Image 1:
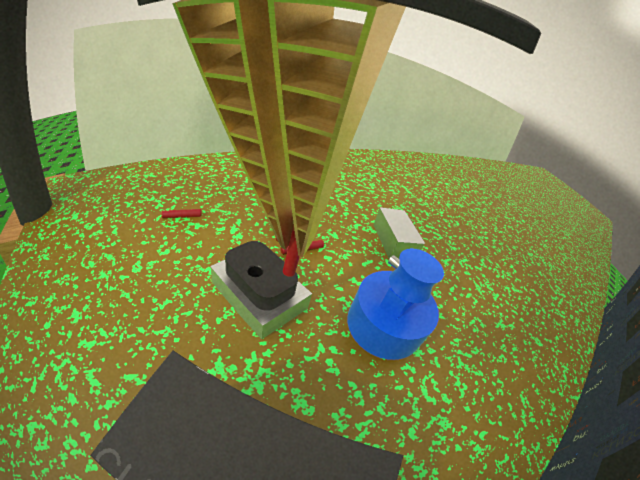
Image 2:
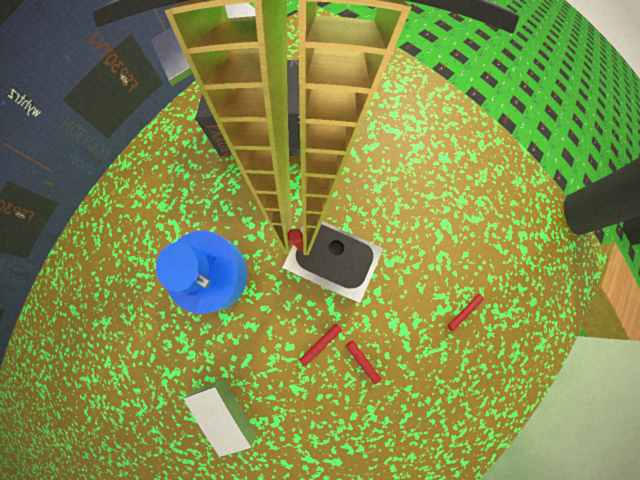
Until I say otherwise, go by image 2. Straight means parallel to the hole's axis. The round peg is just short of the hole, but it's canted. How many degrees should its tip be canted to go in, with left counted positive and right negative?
+3°
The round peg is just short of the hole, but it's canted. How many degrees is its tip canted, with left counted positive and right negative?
-3°
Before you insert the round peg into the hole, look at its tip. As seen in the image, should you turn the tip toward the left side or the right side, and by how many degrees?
The left side, 3 degrees
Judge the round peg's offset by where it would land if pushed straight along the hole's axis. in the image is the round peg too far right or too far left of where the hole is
too far left
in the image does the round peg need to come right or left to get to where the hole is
right
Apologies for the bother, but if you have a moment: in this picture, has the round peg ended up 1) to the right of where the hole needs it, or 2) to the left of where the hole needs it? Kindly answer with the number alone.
2
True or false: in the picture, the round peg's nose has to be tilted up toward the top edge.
False
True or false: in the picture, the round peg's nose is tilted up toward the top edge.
True
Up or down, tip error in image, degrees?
Up 3°
